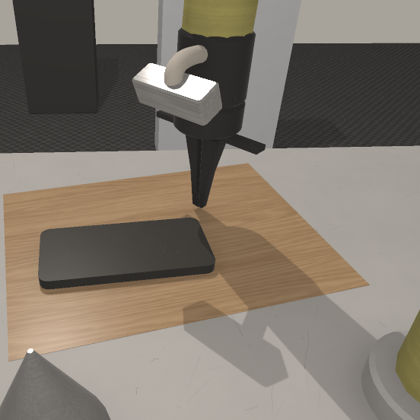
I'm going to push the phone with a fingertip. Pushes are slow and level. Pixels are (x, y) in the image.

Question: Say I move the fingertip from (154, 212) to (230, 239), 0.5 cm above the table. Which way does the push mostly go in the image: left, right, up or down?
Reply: right

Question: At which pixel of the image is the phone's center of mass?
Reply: (125, 250)

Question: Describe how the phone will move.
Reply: It slides, and turns clockwise by about 10° (seen from above).
